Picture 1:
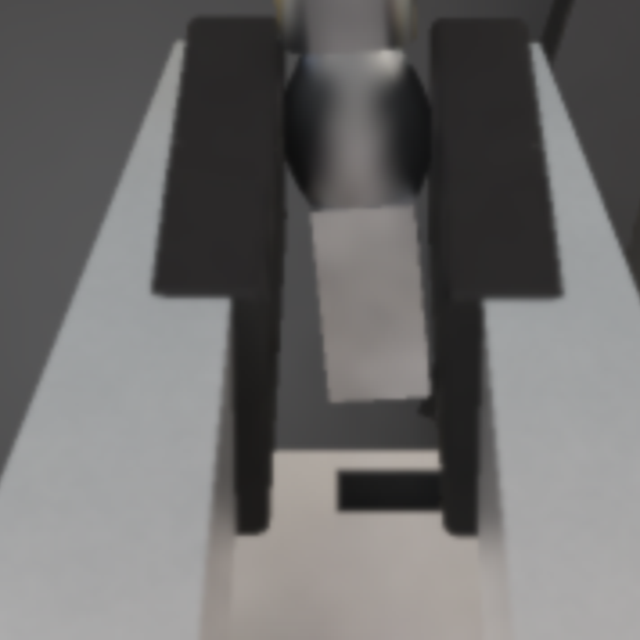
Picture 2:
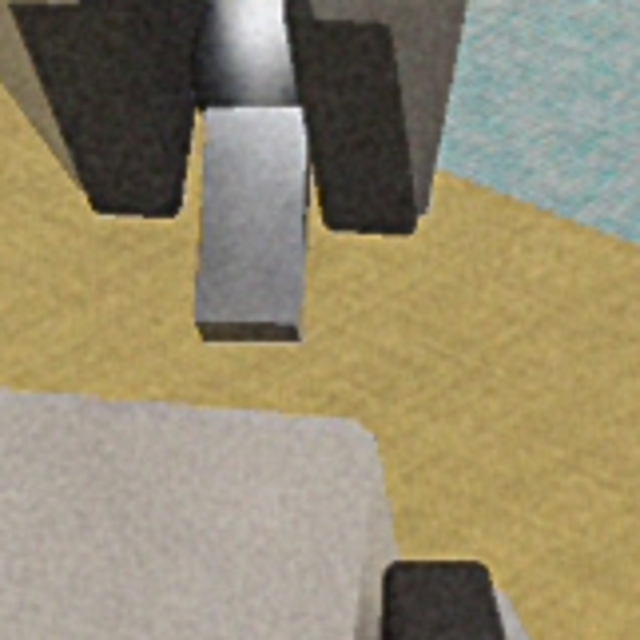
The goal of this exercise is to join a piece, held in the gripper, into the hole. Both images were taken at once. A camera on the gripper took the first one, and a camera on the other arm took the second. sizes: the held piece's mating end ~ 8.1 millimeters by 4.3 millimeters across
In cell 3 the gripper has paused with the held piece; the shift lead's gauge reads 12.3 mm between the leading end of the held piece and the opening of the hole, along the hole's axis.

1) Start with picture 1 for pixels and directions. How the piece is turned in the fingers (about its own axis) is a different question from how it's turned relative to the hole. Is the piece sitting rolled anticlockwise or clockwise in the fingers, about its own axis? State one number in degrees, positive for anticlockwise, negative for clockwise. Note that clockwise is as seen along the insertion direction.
0
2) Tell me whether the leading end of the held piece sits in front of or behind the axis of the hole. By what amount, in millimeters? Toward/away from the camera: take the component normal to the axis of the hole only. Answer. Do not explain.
1.6 mm in front
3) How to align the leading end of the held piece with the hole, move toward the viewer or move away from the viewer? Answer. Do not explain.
away
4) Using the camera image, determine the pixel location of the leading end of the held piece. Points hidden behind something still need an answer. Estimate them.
[379, 383]
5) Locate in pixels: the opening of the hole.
[389, 490]
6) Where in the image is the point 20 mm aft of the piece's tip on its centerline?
[361, 173]
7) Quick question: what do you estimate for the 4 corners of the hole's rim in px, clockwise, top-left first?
[340, 471], [438, 472], [440, 510], [339, 509]
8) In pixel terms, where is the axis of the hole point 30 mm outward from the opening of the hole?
[392, 186]
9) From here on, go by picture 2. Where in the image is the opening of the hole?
[242, 491]
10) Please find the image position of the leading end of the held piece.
[248, 332]
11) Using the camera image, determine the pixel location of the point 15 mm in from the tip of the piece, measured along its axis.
[257, 156]
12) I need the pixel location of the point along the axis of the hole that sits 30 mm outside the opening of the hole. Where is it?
[289, 136]
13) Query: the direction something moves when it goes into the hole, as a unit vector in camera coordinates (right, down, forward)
[-0.14, 0.92, -0.36]
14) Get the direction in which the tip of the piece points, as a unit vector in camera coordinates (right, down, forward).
[-0.06, 0.92, -0.38]
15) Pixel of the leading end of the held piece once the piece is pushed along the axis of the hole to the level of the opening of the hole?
[227, 483]
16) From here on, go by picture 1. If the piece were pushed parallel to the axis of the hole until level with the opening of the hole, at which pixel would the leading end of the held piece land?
[378, 504]
